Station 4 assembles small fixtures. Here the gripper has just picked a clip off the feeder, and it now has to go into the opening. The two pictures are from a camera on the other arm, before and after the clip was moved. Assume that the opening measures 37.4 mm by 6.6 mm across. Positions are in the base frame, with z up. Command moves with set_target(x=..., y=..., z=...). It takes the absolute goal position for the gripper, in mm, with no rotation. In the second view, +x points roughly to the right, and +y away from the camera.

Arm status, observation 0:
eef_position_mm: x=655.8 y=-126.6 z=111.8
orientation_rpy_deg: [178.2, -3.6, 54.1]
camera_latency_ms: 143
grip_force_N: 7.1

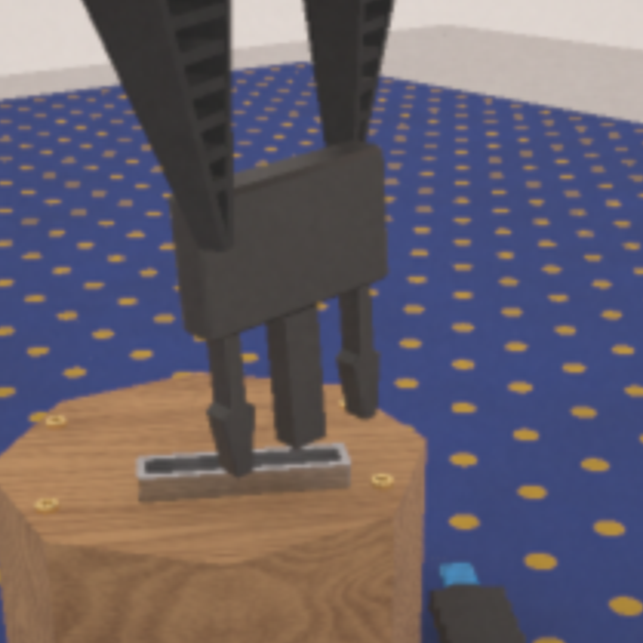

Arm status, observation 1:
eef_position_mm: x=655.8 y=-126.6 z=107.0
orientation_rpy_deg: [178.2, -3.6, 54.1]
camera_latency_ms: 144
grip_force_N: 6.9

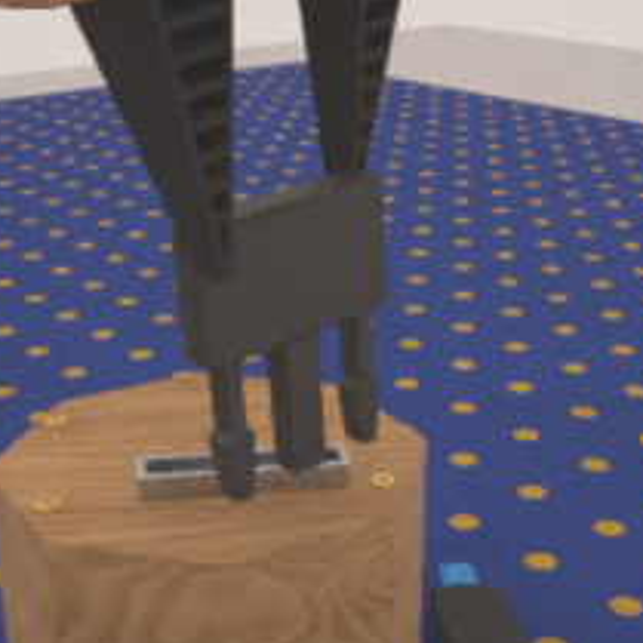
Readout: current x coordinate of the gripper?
655.8

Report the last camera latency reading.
144 ms

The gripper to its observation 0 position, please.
set_target(x=655.8, y=-126.6, z=111.8)
